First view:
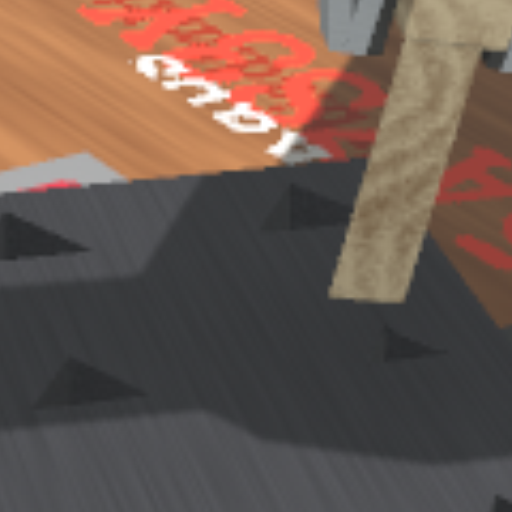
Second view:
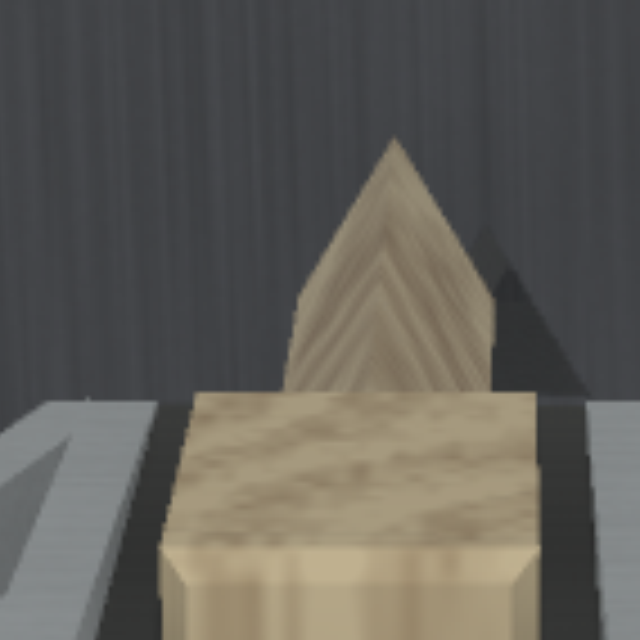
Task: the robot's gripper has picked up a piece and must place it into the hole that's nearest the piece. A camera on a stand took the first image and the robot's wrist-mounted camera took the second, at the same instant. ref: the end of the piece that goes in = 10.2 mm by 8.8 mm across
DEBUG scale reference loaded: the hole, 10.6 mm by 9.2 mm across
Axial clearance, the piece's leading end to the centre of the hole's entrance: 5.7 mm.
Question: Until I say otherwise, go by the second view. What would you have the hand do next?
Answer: Swing the piece's rear end 11 degrees left and 8 degrees up in the image, pivoting on its tip. Roll it 3 degrees counterclockwise, as seen from its rear end. Move the piece 4 mm right and 6 mm down in the image. Then guide it straight in.

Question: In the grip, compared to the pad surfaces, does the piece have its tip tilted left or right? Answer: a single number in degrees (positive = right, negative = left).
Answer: 0

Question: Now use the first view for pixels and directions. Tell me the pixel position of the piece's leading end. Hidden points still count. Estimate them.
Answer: (360, 290)

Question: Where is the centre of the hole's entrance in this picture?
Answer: (399, 347)

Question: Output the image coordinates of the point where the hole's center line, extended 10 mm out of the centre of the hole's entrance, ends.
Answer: (402, 277)

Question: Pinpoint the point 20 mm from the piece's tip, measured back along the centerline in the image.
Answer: (400, 157)

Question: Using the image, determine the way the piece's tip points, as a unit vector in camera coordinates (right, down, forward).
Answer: [-0.30, 0.89, 0.35]

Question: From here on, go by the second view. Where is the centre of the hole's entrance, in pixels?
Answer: (488, 337)

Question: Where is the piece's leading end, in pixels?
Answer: (395, 241)

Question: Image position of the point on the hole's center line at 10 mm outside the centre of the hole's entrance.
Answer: (449, 377)

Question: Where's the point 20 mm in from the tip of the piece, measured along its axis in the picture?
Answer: (383, 374)

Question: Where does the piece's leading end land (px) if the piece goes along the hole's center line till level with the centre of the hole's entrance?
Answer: (419, 222)

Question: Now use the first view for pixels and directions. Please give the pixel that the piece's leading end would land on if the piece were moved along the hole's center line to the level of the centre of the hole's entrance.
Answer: (358, 329)

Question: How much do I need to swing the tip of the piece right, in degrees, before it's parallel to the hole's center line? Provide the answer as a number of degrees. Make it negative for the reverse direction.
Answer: +13
